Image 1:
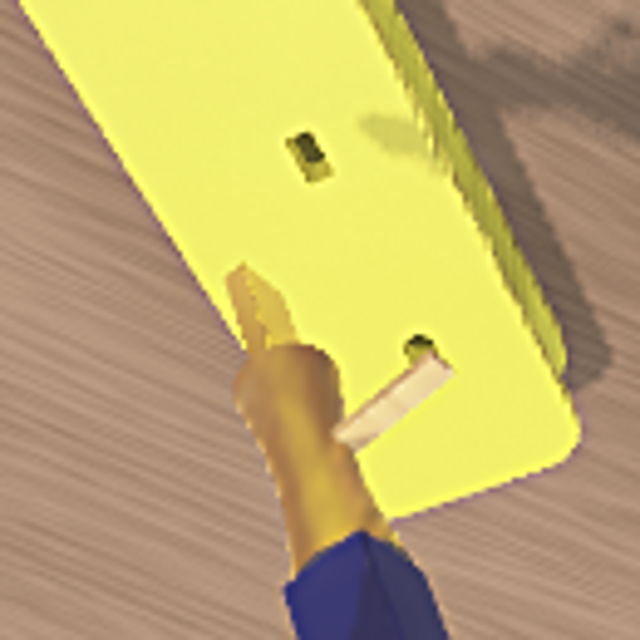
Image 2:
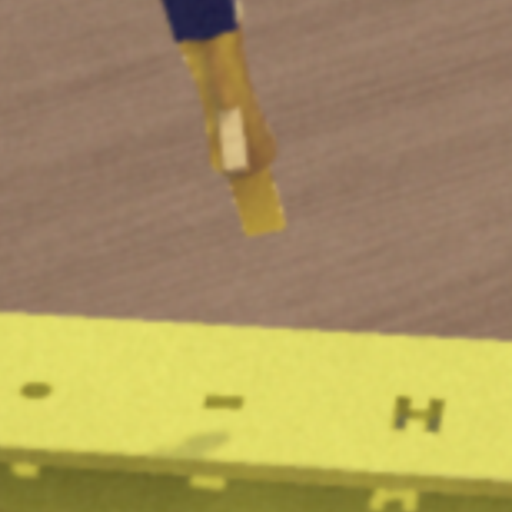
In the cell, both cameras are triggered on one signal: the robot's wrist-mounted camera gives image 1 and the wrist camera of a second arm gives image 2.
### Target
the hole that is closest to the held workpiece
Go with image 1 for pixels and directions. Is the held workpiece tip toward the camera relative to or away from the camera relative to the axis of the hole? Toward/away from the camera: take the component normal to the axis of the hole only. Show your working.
Image 1: tip at (253, 285), hole at (309, 157)
Image 2: tip at (265, 226), hole at (223, 402)
Let g be the gap along the axis, d the offset away from image 1's camera, and s the offset to the right in image 1
s ≈ -5.4 mm
In image 1 it looks 11.3 mm out along the axis: 0.56 g + 0.82 d + 0.02 s = 11.3
In image 2 it looks 9.9 mm across the axis (right is positive): -0.71 d - 0.71 s = 9.9
Solving: g = 32.9 mm, d = -8.5 mm
Final answer: toward
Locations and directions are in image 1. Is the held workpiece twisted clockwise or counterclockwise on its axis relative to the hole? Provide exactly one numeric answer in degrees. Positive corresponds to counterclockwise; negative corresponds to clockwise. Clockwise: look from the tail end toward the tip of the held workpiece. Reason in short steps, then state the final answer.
Across its tip, its midline runs from (243, 294) to (263, 277)
Matched to the hole, that would run from (241, 292) to (265, 279)
So it's rolled about 15° counterclockwise
Final answer: +15
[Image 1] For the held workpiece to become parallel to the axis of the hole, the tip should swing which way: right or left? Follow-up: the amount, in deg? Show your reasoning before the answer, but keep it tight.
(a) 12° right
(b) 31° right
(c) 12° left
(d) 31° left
Tip at (253, 285)
30 mm back along its center line: (330, 512)
If it were straight, that would be at (245, 531)
The difference has a component of 84.2 px right
At about 13.21 px/mm, that's 84.2 / 13.21 = 6.4 mm
Its tail end leans asin(6.4 / 30) = 12° that way, so its tip points left
Final answer: a
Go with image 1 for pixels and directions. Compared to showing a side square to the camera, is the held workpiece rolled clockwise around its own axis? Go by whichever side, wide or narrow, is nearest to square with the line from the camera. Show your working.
Across its tip, its midline runs from (243, 294) to (263, 277)
Square to the camera, that would run from (240, 290) to (266, 281)
So it's rolled about 27° counterclockwise
Final answer: no
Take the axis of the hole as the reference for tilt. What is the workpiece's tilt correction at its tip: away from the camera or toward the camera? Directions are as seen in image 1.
The tip needs 3° toward the camera.
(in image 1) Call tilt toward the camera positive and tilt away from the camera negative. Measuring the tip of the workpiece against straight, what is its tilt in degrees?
-3°
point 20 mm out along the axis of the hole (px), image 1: (310, 273)
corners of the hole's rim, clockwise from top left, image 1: (282, 140), (310, 129), (336, 175), (309, 185)
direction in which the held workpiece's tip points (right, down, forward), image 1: [-0.21, -0.51, 0.83]
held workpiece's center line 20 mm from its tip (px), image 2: (235, 122)
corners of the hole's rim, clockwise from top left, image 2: (205, 394), (246, 396), (242, 410), (201, 407)
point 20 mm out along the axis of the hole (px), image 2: (206, 300)
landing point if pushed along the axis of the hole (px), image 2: (288, 401)
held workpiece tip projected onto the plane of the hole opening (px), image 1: (259, 89)
